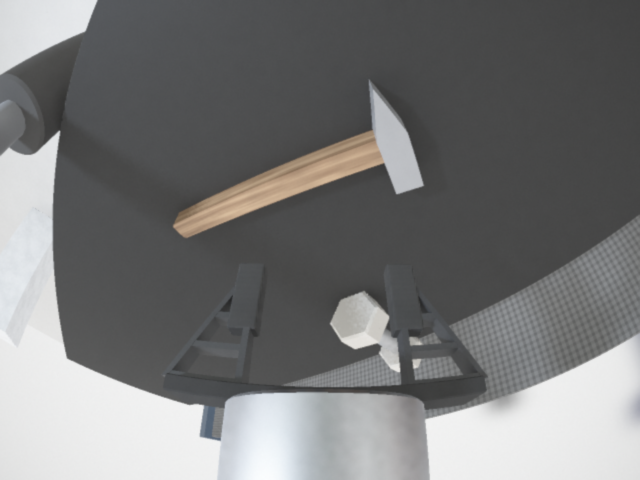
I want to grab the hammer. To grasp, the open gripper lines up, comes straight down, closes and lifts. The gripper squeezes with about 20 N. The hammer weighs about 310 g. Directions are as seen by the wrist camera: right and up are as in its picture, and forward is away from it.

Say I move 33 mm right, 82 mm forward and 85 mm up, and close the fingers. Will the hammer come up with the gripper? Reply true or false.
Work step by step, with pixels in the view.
Open fingertips: [336, 138] and [403, 140]
Their height above the table: 12 mm
Way in: a finger hits the hammer at [406, 150].
Answer: false

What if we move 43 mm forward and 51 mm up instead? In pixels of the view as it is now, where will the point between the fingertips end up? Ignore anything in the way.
[324, 171]

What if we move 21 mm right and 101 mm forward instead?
[350, 256]

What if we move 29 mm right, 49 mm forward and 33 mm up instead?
[373, 204]

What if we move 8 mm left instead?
[305, 269]
